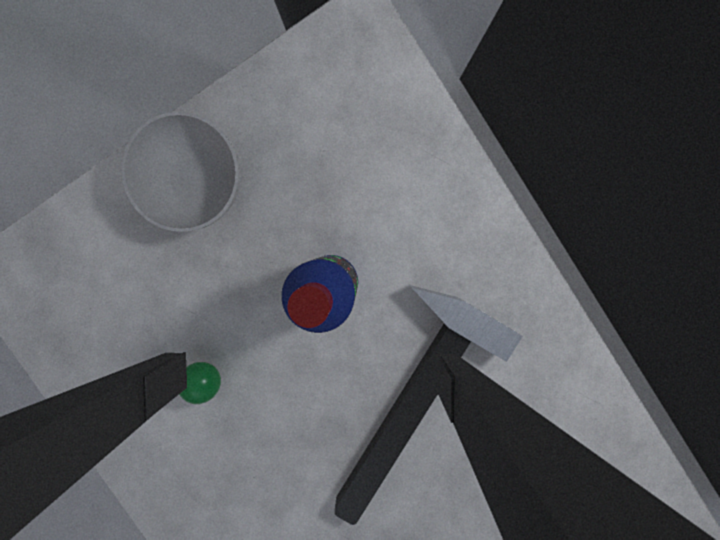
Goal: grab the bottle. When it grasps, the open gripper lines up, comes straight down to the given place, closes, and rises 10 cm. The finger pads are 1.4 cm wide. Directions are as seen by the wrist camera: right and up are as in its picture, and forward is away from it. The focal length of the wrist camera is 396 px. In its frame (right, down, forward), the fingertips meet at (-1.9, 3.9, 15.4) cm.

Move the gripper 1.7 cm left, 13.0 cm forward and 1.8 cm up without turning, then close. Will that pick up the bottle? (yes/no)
yes
